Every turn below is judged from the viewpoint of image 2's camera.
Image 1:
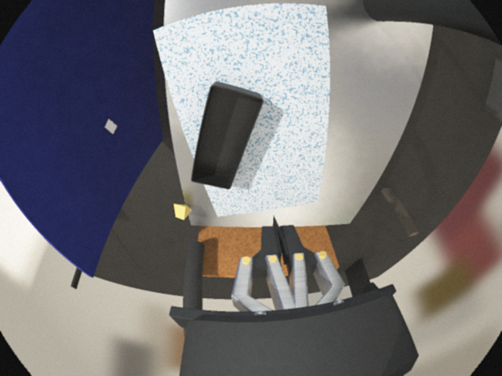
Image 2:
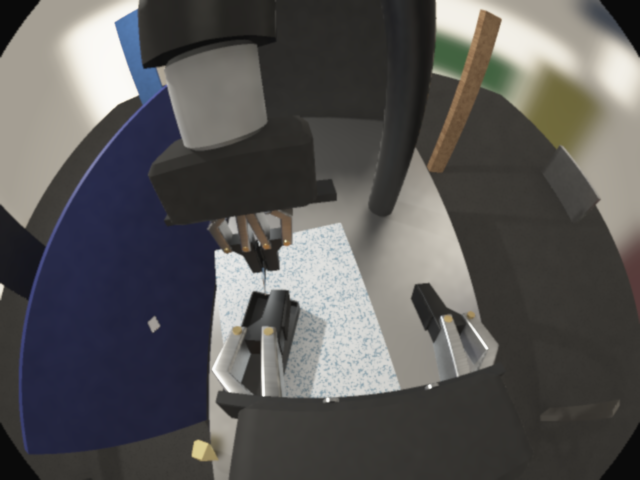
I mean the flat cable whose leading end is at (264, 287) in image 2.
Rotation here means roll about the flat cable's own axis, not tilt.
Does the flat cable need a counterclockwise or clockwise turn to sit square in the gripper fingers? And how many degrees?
9 degrees counterclockwise
